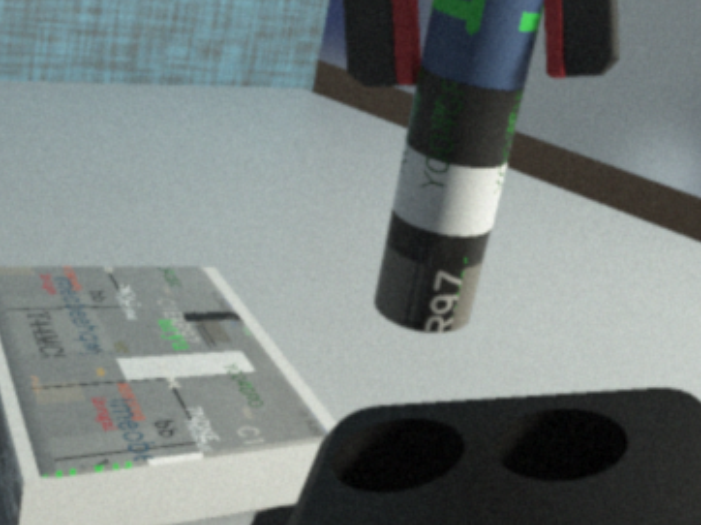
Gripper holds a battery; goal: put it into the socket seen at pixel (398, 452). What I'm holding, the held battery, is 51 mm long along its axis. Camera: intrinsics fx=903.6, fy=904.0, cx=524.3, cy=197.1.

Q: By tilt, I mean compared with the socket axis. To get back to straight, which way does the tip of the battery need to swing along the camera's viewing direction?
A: Toward the camera
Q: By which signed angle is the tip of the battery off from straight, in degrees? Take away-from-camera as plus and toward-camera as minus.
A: +6.3°
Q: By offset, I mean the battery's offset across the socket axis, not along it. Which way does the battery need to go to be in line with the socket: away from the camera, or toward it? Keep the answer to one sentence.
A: It needs to go toward the camera.
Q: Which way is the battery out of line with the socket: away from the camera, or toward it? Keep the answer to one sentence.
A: It is out of line away from the camera.
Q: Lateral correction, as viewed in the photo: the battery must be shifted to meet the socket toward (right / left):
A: Left
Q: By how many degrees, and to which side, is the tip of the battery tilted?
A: 16.5° to the left
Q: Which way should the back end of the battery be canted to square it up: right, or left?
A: It should be canted left.
